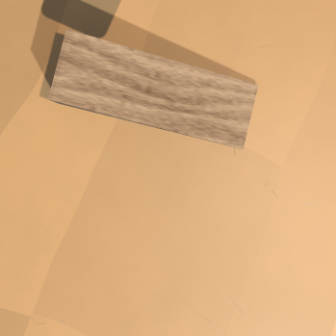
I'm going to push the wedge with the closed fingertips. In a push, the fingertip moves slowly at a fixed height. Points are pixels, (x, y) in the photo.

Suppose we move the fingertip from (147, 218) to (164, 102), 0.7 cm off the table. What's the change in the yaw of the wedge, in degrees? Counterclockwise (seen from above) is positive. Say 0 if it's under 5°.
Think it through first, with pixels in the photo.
In the photo, it goes mostly up.
The center of mass is at (132, 86).
The push's line passes right of the center of mass.
Pushing up, right of the center of mass, turns it counterclockwise.
Answer: 23
